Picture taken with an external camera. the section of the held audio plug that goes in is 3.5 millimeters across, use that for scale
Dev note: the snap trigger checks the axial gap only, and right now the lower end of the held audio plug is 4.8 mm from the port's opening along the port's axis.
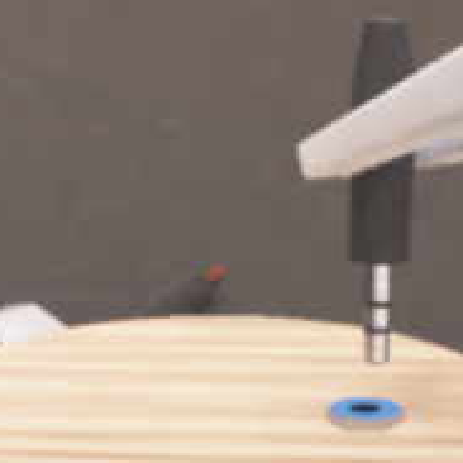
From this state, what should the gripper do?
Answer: Swing the held audio plug's rear end 6° nearer to the camera, pivoting on its bottom. Shift the held audio plug 0.001 m to the left and 0.005 m nearer to the camera. Then slide it straight in.
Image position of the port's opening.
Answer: (364, 408)
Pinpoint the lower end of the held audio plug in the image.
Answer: (375, 363)
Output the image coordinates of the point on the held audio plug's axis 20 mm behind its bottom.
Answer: (380, 214)
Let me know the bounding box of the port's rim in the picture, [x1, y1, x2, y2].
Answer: [348, 403, 380, 413]
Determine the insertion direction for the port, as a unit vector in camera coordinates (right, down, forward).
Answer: [0.02, 0.94, 0.34]
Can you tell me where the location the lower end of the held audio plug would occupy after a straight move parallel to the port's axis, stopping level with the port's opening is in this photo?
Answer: (375, 398)
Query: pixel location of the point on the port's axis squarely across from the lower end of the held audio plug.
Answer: (365, 373)
